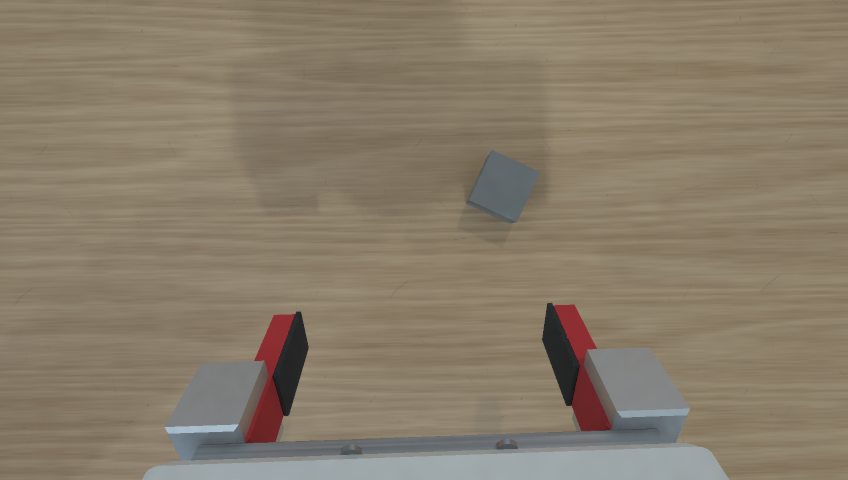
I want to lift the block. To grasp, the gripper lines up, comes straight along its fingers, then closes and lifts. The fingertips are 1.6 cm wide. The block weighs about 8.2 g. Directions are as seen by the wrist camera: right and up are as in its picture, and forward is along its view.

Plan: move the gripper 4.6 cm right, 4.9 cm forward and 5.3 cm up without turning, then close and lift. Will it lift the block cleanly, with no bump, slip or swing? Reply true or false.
true

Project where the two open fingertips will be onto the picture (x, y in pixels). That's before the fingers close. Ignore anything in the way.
[437, 189] and [617, 183]

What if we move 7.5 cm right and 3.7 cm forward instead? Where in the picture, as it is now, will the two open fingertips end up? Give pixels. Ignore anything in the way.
[505, 311] and [695, 304]

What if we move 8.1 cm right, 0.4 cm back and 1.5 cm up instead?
[549, 287] and [795, 279]

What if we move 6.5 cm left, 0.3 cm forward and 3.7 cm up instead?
[120, 220] and [354, 212]

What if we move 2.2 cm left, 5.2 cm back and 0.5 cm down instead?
[138, 402] and [507, 389]

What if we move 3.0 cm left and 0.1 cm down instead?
[215, 333] and [454, 324]

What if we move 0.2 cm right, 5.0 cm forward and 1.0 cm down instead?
[340, 329] and [519, 322]
